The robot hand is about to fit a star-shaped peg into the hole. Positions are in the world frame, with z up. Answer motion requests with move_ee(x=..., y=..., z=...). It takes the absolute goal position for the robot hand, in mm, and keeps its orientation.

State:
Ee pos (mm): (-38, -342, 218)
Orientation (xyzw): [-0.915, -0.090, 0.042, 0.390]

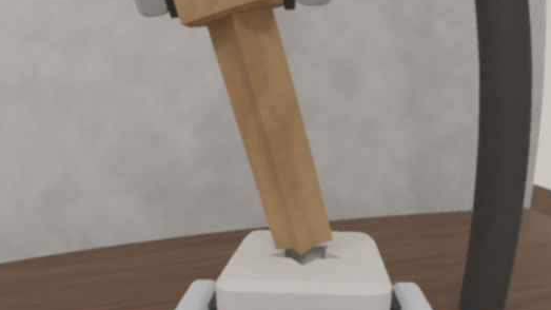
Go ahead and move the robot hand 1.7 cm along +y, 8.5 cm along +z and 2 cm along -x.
move_ee(x=-58, y=-325, z=303)
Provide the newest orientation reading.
[-0.915, -0.090, 0.042, 0.390]
